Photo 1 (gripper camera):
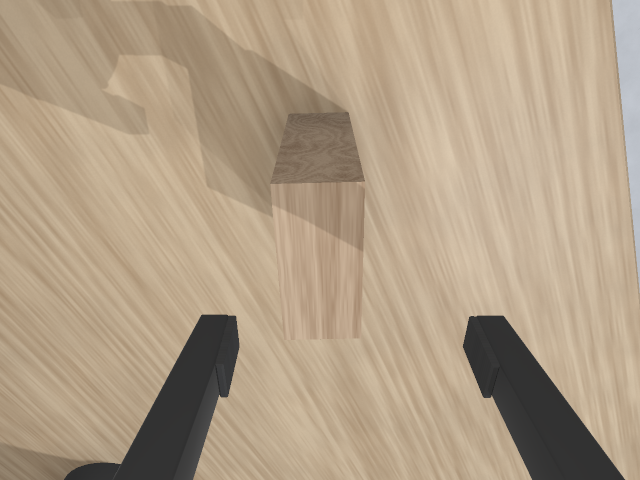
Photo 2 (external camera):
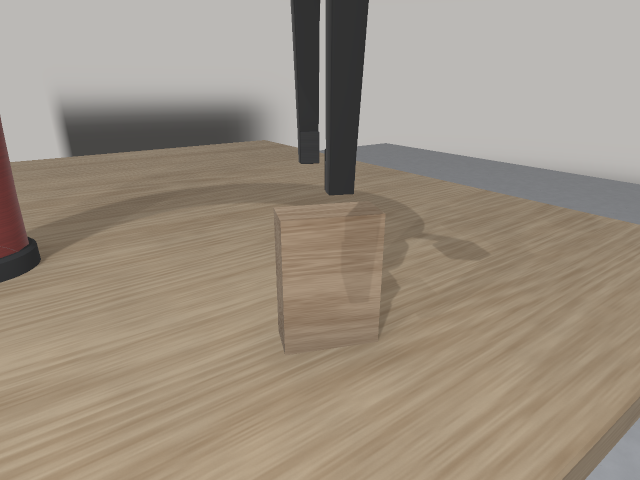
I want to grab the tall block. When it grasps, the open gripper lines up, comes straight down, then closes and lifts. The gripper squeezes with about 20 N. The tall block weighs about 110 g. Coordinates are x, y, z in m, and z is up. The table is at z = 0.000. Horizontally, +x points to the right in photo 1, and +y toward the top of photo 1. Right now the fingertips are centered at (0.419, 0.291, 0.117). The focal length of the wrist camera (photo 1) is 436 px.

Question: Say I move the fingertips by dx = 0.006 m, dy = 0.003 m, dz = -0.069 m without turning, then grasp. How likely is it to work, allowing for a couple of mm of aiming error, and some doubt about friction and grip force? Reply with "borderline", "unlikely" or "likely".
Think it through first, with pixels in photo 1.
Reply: Open fingertips: (277, 221) and (435, 222)
Their height above the table: 0.049 m
Way in: clear.
The fingers overlap it by 0.044 m from their tips.
Width at the pads: 0.032 m
Once gripped, the pads press on it head-on.
Weight: about 110 g
Center of mass: (320, 211), 0.004 m horizontally from the middle of where it's gripped
The pads can hold that.
Answer: likely
